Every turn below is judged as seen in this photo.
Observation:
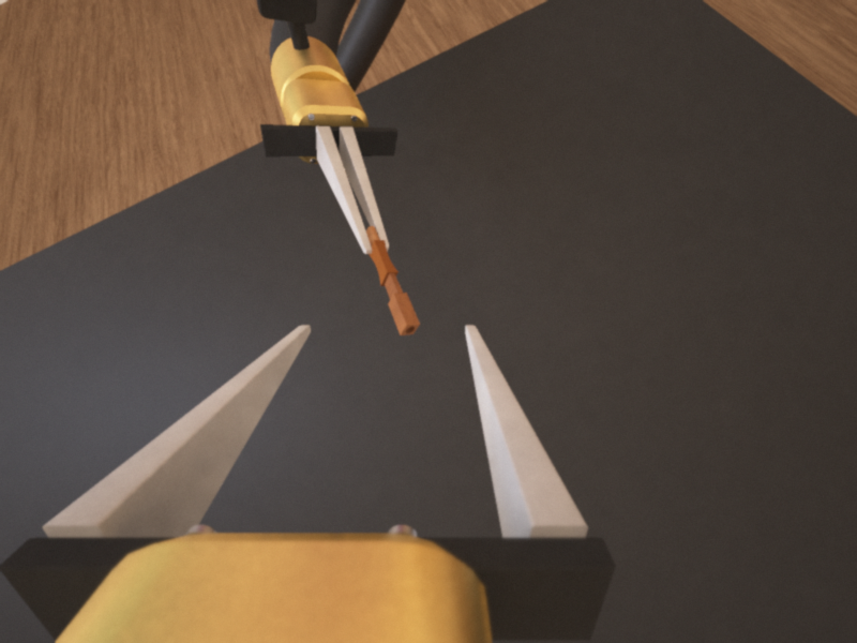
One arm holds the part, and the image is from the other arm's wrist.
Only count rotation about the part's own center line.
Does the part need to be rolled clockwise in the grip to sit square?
no
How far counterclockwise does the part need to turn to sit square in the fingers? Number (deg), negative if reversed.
11
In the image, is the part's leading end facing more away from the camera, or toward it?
toward
